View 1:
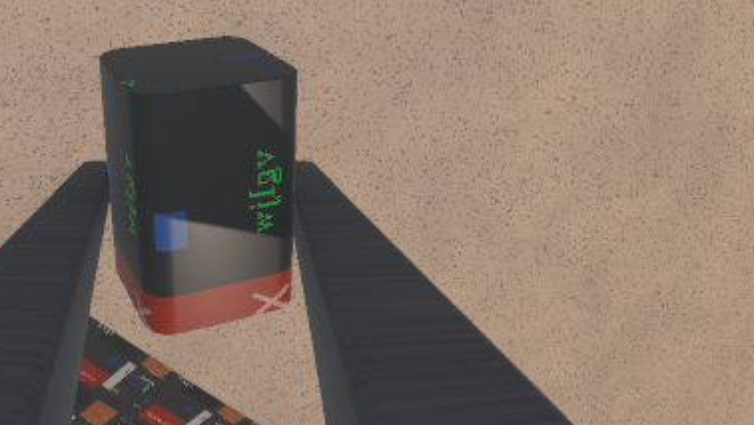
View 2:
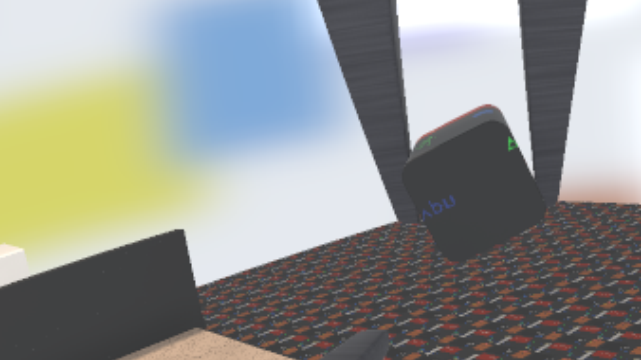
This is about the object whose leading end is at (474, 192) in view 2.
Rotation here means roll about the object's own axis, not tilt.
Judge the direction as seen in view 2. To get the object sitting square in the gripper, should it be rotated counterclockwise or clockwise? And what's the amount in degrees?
20° clockwise
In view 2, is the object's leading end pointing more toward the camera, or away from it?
toward
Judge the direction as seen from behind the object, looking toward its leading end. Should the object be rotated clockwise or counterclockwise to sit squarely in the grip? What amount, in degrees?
20° counterclockwise
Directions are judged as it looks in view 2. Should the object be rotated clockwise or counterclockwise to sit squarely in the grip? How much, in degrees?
20° clockwise
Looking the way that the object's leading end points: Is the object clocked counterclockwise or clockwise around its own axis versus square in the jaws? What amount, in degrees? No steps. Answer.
20° clockwise
